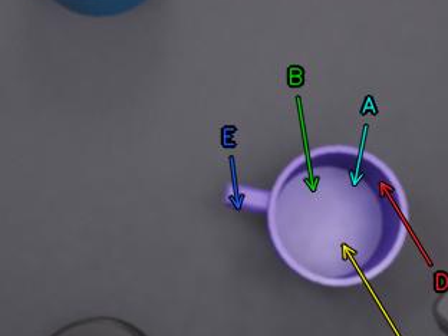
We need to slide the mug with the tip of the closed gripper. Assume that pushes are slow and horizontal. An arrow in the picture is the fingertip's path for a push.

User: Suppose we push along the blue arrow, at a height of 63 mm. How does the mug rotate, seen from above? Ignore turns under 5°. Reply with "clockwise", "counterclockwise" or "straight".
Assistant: counterclockwise
